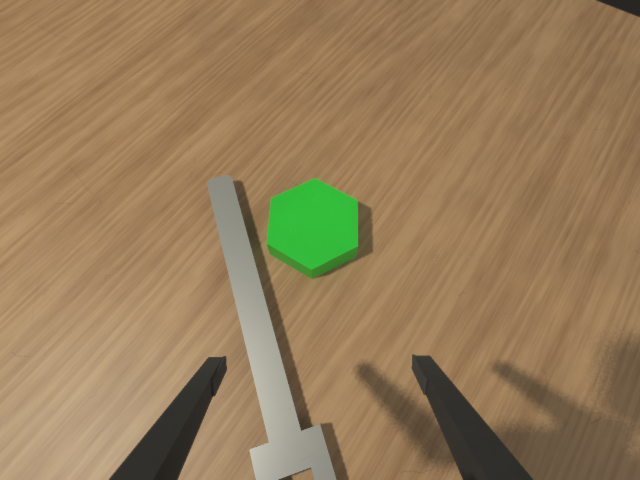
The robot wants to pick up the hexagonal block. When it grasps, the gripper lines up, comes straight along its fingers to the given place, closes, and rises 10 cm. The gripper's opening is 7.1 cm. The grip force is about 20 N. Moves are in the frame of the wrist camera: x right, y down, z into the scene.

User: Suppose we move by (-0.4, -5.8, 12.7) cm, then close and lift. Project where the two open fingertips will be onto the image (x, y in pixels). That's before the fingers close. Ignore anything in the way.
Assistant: (263, 225) and (363, 224)

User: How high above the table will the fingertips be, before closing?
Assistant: 0.7 cm

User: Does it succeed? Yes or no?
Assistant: Yes

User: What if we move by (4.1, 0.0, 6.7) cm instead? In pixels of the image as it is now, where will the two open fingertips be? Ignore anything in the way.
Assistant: (329, 325) and (457, 324)

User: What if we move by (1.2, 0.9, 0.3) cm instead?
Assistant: (259, 384) and (440, 383)

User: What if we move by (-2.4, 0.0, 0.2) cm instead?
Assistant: (167, 360) and (349, 359)
